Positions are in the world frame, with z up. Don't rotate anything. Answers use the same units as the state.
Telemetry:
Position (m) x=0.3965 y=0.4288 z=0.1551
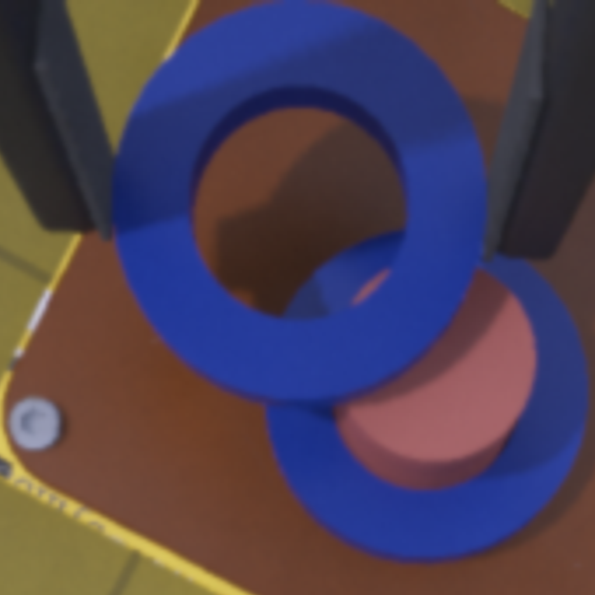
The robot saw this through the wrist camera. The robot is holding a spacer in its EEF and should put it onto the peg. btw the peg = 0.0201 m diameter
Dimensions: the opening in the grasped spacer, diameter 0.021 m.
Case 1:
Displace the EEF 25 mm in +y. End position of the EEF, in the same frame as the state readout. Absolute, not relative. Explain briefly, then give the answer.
Now at x=0.3965 y=0.4288 z=0.1551
Move by x=0.0000 y=0.0250 z=0.0000
x: 0.3965 + 0.0000 = 0.3965
y: 0.4288 + 0.0250 = 0.4538
z: 0.1551 + 0.0000 = 0.1551
Answer: x=0.3965 y=0.4538 z=0.1551
